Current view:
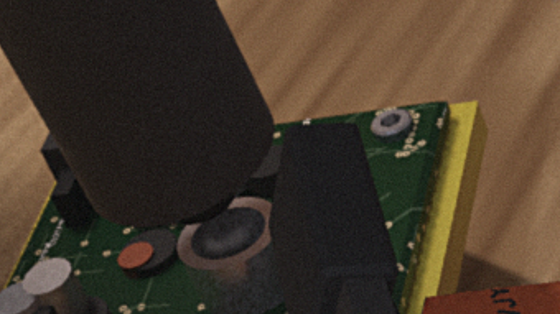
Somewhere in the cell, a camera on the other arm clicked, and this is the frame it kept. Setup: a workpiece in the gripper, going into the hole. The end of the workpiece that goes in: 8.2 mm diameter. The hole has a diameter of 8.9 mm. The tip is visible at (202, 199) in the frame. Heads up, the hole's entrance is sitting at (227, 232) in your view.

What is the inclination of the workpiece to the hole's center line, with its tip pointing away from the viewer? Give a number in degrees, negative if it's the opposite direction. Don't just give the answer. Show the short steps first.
Tip at (202, 199)
20 mm back along its center line: (129, 62)
If it were straight, that would be at (134, 56)
The difference has a component of 3.0 px toward the viewer
At about 4.62 px/mm, that's 3.0 / 4.62 = 0.6 mm
Its back end leans asin(0.6 / 20) = 2° that way, so its tip points away from the viewer
So: 2
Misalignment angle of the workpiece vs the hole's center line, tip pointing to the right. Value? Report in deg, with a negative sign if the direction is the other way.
2
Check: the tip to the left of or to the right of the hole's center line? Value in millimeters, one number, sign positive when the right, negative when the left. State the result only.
-1.0
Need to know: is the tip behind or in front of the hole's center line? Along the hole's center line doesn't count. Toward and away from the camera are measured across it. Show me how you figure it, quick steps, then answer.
Tip at (202, 199), hole at (227, 232)
Gap along the axis ≈ 6.5 mm
Pushed straight in, it lands at (223, 243)
Its miss has a component of 7.9 px toward the viewer
Scale that way ≈ 5.24 px/mm
Offset = 7.9 / 5.24 = 1.5 mm
So: In front
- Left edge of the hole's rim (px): (191, 249)
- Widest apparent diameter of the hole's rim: 79 px
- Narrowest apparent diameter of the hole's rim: 46 px
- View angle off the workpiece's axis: 54 degrees
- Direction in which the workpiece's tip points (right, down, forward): [0.46, 0.74, 0.49]
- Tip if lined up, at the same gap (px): (207, 189)
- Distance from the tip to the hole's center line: 1.8 mm
